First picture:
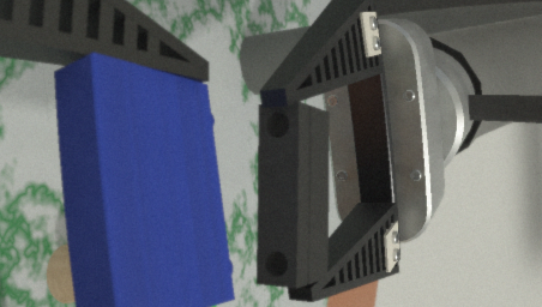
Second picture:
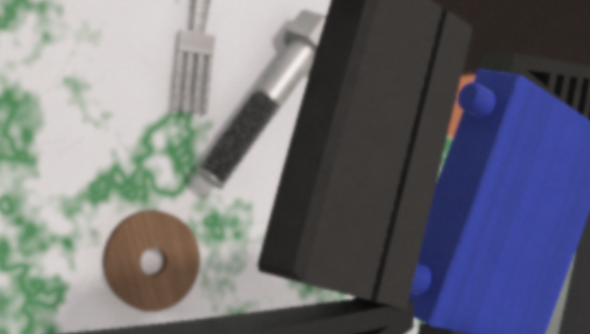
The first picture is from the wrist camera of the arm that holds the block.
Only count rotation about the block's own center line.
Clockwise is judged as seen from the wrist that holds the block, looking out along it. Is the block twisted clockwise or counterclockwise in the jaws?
counterclockwise
